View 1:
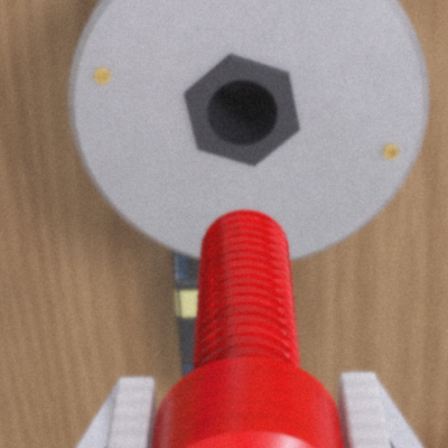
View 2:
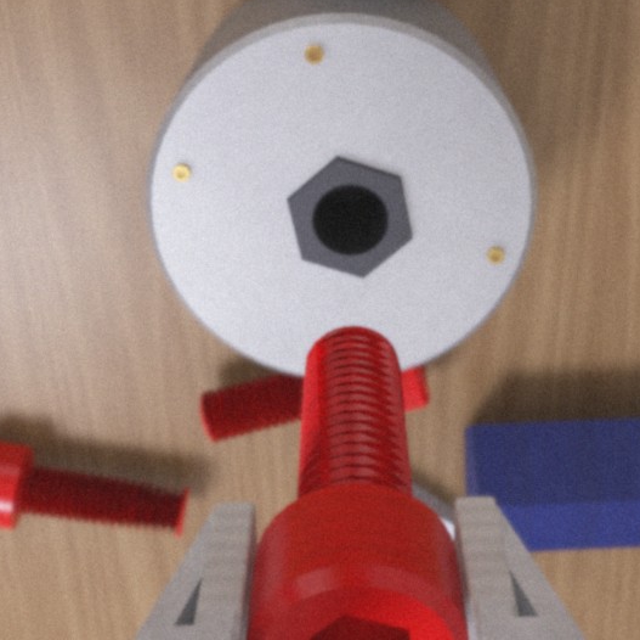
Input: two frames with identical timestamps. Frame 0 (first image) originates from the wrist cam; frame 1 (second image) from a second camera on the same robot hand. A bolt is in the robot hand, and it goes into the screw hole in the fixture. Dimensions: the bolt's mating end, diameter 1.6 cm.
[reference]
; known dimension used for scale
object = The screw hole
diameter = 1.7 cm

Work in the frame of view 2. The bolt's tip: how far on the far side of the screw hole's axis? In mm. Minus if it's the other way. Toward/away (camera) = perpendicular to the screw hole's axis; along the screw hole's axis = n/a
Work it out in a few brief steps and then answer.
View 2: tip at [352, 365], screw hole at [350, 220]
View 1: tip at [244, 246], screw hole at [242, 113]
Let g be the gap along the axis, d the offset away from view 2's camera, and s the offset to the right in view 2
s ≈ 0.0 mm
In view 2 it looks 23.9 mm out along the axis: 0.38 g + 0.93 d = 23.9
In view 1 it looks 23.7 mm out along the axis: 0.38 g - 0.93 d = 23.7
Solving: g = 62.6 mm, d = 0.1 mm
Final answer: 0.1
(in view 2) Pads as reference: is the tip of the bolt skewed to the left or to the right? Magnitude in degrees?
0°
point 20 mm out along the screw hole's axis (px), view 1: [243, 147]
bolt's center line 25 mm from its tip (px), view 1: [246, 327]
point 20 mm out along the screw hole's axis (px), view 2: [351, 257]
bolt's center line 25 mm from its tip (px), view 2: [354, 453]
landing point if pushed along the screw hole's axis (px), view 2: [350, 220]
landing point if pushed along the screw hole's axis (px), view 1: [242, 113]
